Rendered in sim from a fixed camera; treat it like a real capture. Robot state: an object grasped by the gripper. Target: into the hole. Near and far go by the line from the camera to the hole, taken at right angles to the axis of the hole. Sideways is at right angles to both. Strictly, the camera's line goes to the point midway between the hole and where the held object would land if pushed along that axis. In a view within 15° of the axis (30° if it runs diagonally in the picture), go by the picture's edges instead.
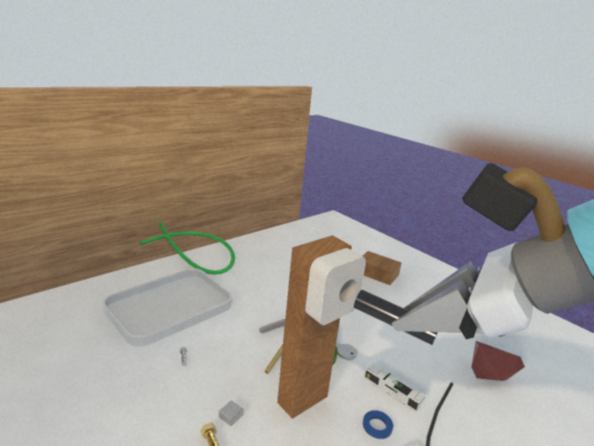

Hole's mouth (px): [348, 290]
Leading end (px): [358, 298]
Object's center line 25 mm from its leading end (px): [385, 311]
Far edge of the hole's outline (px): [353, 294]
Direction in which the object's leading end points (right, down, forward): [-0.84, -0.35, 0.41]
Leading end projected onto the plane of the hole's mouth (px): [347, 291]
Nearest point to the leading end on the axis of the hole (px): [358, 297]

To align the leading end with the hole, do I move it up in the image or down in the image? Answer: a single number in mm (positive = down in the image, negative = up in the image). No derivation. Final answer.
-0.8

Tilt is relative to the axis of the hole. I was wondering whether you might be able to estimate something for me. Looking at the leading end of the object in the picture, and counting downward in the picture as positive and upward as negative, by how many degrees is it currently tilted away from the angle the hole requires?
+9°

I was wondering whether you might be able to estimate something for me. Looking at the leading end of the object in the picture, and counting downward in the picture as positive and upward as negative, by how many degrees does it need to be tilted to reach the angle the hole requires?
-9°

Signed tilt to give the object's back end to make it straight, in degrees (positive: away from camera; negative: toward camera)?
-18°
